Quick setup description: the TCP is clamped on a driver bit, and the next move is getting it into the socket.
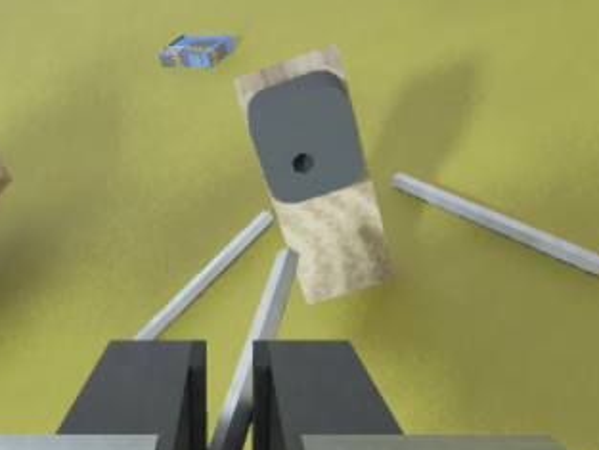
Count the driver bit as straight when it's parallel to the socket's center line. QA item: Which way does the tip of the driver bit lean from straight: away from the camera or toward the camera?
The tip leans 11° away from the camera.
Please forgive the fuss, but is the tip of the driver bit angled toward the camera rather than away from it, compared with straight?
No
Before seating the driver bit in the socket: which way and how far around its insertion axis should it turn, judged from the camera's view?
counterclockwise 19°
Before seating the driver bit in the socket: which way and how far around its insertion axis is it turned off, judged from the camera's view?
clockwise 19°
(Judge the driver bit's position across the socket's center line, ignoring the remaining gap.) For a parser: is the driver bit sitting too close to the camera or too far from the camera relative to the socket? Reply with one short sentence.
It is too far from the camera.
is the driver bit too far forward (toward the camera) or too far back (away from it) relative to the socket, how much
too far back, 6.9 mm
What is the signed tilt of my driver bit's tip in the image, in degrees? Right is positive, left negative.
10°
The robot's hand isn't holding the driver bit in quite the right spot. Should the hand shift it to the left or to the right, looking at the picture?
It should shift it to the right.
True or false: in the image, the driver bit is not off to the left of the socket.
False
